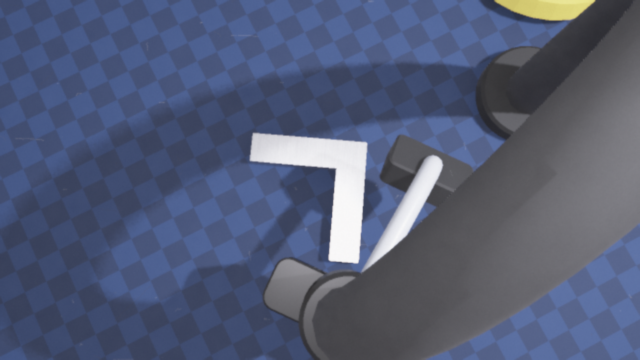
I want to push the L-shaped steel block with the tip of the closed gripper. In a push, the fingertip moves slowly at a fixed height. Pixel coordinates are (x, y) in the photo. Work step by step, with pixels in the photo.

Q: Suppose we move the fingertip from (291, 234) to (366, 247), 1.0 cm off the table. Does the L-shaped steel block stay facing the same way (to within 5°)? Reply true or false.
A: Center of mass: (325, 180)
Looking along the push, its line passes 5.4 cm right of the center of mass.
Pushing on the right turns it counterclockwise.
Answer: false
